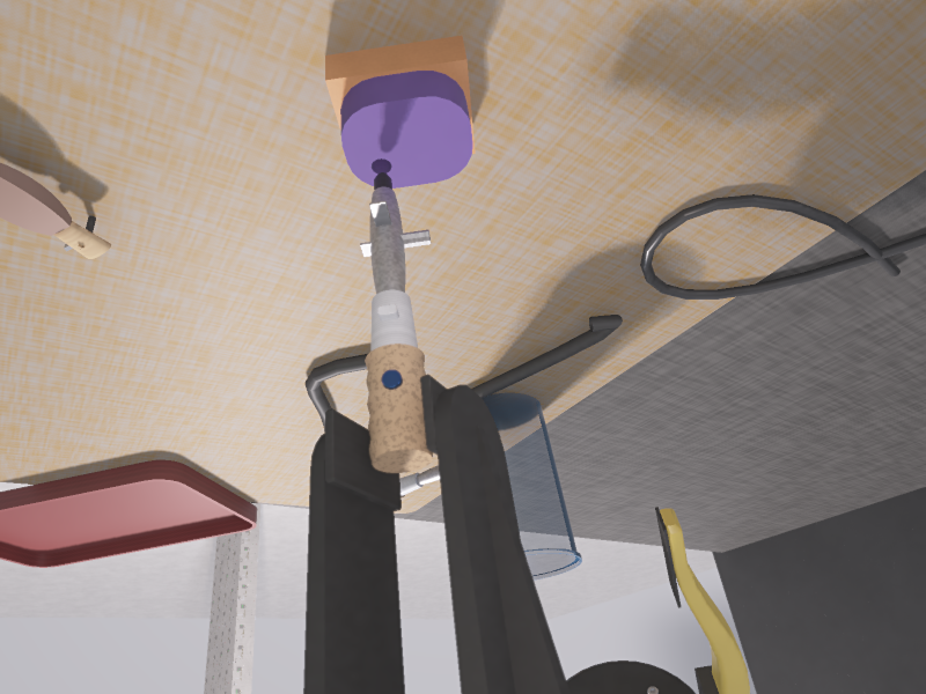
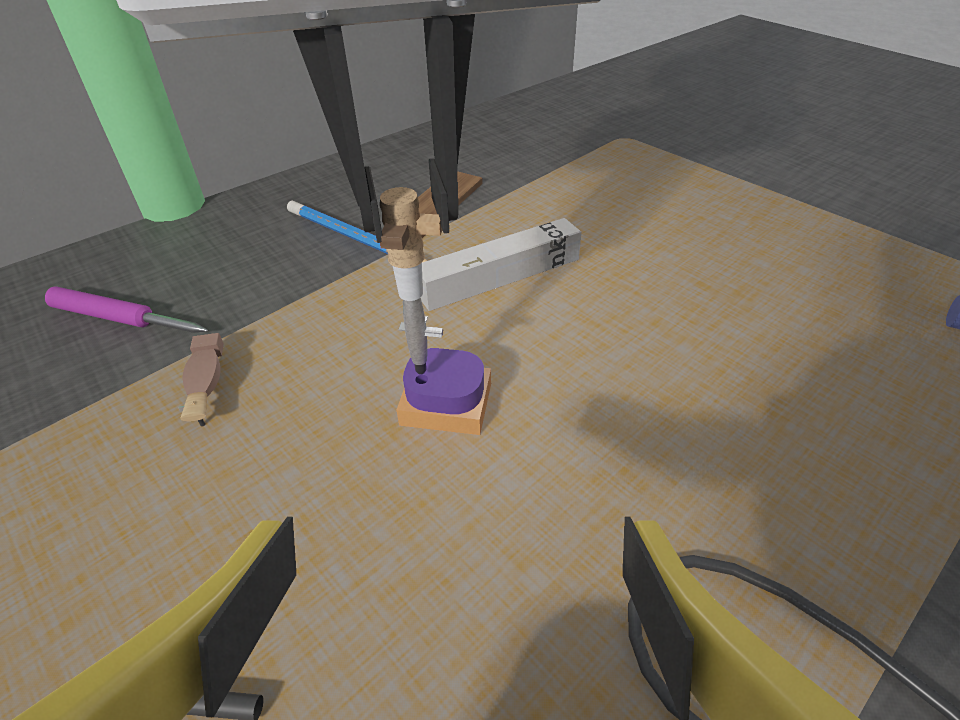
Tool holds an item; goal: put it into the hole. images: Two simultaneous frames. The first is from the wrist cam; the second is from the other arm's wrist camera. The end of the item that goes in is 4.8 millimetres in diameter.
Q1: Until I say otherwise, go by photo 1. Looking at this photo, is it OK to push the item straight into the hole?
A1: Yes. It's lined up and straight, so push it straight in.
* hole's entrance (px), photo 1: (381, 166)
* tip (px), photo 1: (382, 177)
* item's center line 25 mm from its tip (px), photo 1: (387, 249)
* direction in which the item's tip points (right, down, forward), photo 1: [-0.11, -0.84, 0.53]
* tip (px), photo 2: (421, 371)
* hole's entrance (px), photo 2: (421, 379)
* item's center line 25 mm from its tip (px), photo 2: (415, 326)
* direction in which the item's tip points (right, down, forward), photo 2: [0.02, 0.72, 0.69]
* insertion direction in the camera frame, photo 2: [0.02, 0.72, 0.70]
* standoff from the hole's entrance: 4 mm
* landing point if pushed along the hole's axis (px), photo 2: (422, 378)
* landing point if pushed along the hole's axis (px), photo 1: (381, 165)
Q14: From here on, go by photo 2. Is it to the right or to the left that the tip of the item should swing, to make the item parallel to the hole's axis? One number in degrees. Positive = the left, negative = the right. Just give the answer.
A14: -0.1
